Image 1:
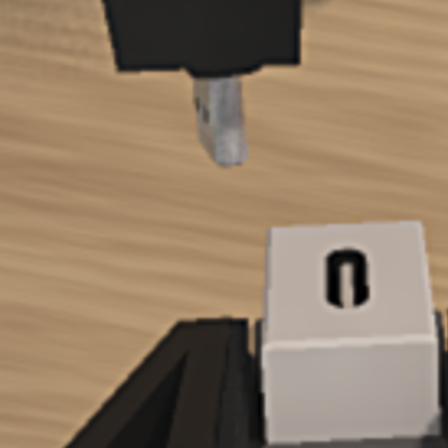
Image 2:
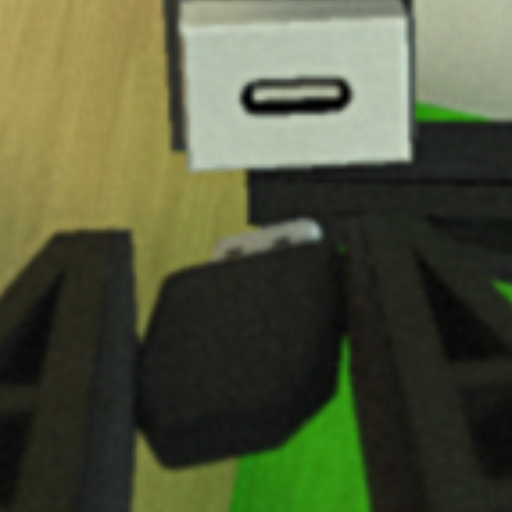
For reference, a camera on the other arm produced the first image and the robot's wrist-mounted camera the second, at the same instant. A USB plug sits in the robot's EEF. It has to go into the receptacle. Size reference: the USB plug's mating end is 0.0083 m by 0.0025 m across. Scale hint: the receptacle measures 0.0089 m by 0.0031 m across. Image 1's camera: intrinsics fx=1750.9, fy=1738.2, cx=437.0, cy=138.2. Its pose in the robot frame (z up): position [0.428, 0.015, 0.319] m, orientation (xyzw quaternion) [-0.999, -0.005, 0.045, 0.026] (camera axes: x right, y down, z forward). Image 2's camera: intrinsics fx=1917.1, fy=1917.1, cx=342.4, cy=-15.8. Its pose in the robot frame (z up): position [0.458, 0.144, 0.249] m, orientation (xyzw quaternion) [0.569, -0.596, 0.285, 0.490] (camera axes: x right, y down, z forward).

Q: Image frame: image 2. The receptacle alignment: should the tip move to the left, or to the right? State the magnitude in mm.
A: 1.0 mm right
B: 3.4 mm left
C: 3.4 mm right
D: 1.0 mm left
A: C

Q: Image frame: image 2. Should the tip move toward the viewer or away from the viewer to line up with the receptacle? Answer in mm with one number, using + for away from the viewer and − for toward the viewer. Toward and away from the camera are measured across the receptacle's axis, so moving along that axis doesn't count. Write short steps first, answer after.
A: Image 2: tip at (267, 242), receptacle at (296, 96)
Image 1: tip at (223, 151), receptacle at (346, 277)
Let g be the gap along the axis, d the offset away from image 2's camera, and s the offset to the right in image 2
s ≈ -3.4 mm
In image 2 it looks 10.5 mm out along the axis: 0.32 g + 0.95 d + 0.03 s = 10.5
In image 1 it looks 9.4 mm out along the axis: 0.87 g - 0.03 d - 0.48 s = 9.4
Solving: g = 9.2 mm, d = 8.1 mm
So: -8.1

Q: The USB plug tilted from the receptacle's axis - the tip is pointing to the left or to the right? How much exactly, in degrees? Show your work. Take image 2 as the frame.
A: Tip at (267, 242)
20 mm back along its center line: (234, 373)
If it were straight, that would be at (276, 361)
The difference has a component of 43.0 px to the left
At about 15.43 px/mm, that's 43.0 / 15.43 = 2.8 mm
Its rear end leans asin(2.8 / 20) = 8° that way, so its tip points to the right
So: right, 8°

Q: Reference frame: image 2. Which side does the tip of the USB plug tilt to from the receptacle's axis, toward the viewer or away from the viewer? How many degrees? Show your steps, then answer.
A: Tip at (267, 242)
20 mm back along its center line: (234, 373)
If it were straight, that would be at (276, 361)
The difference has a component of 8.3 px away from the viewer
At about 14.07 px/mm, that's 8.3 / 14.07 = 0.6 mm
Its rear end leans asin(0.6 / 20) = 2° that way, so its tip points toward the viewer
So: toward, 2°

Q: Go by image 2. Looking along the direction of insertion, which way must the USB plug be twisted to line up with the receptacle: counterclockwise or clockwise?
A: clockwise

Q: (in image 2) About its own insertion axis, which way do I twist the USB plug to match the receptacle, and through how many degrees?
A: Clockwise, through 14 degrees.

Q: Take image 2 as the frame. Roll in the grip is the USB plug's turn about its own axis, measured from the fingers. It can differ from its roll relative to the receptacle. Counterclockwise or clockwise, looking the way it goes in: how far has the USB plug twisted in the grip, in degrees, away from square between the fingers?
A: counterclockwise, 14 degrees

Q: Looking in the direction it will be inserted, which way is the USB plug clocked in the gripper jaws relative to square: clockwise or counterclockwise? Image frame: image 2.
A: Counterclockwise
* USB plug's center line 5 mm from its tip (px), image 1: (216, 84)
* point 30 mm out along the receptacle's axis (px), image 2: (317, 244)
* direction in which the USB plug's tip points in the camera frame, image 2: [0.07, -0.30, 0.95]
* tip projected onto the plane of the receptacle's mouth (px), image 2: (263, 197)
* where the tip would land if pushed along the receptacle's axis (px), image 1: (232, 263)

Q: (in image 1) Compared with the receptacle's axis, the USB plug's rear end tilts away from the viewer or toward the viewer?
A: away

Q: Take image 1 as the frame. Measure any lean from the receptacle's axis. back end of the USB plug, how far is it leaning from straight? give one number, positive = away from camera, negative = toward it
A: +8°
